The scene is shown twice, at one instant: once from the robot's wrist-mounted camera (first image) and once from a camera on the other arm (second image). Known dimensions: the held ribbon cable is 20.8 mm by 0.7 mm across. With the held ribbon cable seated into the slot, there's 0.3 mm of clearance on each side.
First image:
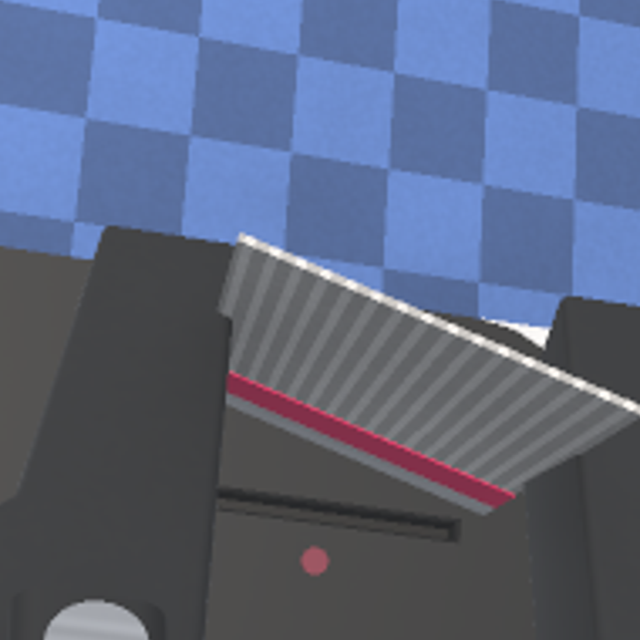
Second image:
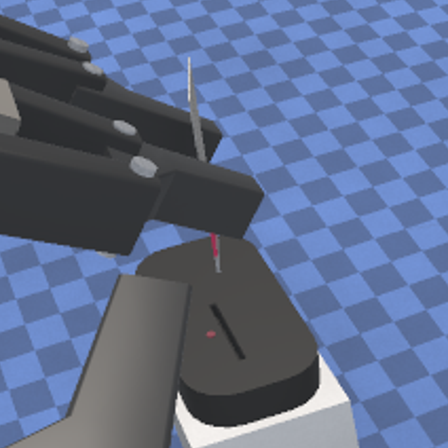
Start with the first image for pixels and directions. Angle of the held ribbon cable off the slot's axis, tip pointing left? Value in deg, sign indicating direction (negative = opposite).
-2
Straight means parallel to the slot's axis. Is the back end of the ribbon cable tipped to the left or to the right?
left
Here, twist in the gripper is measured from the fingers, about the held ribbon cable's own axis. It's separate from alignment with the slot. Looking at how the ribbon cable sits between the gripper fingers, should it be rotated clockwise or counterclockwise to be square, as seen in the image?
Counterclockwise
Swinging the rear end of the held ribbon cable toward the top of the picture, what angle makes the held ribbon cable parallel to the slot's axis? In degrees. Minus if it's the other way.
1
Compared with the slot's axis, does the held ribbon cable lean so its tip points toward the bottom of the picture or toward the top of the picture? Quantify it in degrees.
up, 1°
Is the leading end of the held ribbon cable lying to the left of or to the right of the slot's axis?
left
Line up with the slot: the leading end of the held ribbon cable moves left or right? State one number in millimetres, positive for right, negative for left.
1.7
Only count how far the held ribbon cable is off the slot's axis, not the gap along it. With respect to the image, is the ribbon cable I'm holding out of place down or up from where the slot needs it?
up
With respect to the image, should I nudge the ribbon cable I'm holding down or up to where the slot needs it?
down
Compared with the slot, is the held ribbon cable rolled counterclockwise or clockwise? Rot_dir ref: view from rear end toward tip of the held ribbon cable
clockwise
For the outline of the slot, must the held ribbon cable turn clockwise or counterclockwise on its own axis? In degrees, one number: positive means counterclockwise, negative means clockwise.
16
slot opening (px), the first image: [320, 512]
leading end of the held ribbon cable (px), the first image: [340, 448]
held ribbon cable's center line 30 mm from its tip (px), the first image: [410, 362]
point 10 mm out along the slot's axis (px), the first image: [339, 492]
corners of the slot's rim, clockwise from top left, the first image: [181, 484], [458, 522], [456, 539], [179, 501]
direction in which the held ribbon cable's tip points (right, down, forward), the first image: [-0.14, 0.30, 0.94]
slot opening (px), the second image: [226, 330]
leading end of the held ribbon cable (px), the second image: [217, 245]
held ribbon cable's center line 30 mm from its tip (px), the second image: [196, 121]
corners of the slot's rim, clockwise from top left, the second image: [209, 305], [214, 303], [244, 357], [239, 359]
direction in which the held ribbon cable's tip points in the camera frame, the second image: [0.09, 0.83, 0.54]
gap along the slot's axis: 21.9 mm
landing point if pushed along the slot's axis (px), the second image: [227, 325]
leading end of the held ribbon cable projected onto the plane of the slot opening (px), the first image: [298, 497]
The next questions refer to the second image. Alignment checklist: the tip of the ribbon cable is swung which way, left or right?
right
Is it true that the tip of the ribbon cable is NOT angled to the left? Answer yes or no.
yes
